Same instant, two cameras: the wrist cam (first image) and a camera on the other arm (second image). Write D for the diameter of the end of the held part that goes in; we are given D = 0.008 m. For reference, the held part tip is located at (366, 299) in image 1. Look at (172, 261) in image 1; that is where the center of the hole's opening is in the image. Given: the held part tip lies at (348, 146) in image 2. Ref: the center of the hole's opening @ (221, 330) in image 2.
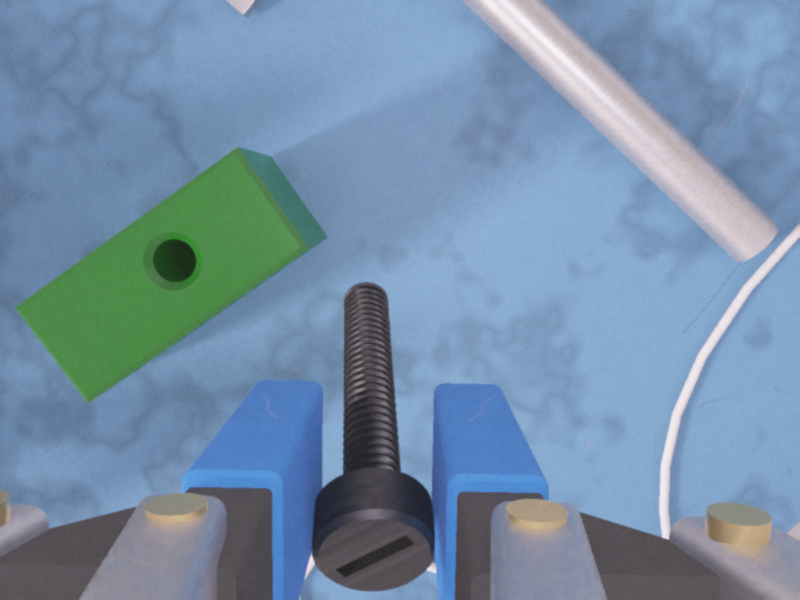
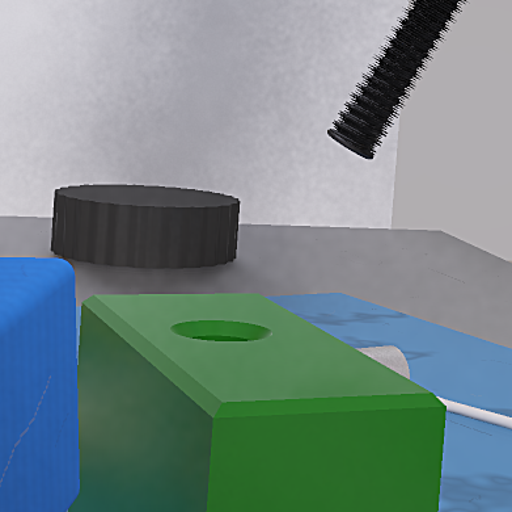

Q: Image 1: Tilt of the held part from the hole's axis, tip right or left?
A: Left
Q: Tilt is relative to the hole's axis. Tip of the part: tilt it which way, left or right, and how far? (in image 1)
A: 3° to the right
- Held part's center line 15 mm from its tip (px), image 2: (403, 57)
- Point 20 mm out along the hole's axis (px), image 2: (233, 160)
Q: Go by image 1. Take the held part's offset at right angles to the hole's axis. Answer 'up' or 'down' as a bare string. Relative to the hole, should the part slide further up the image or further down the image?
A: up
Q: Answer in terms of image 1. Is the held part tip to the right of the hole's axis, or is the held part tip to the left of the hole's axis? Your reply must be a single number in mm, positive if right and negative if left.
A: 39.8
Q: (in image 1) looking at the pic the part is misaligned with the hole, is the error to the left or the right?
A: to the right
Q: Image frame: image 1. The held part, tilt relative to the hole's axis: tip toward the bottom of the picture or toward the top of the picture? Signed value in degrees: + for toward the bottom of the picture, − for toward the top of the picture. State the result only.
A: -27
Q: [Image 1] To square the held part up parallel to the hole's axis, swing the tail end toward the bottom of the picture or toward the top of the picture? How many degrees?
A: 27° up
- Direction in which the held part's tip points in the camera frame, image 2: [-0.53, 0.85, 0.04]
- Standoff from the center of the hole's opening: 19.8 mm
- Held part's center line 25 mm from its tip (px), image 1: (369, 392)
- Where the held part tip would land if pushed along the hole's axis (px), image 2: (338, 283)
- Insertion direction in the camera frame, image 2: [-0.08, 1.00, 0.05]
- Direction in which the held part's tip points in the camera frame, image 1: [-0.05, -0.57, 0.82]
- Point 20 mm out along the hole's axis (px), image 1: (139, 270)
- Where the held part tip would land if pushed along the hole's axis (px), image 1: (370, 286)
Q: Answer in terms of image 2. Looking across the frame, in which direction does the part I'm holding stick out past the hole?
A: To the right.
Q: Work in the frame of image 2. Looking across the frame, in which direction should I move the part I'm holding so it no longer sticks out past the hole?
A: To the left.
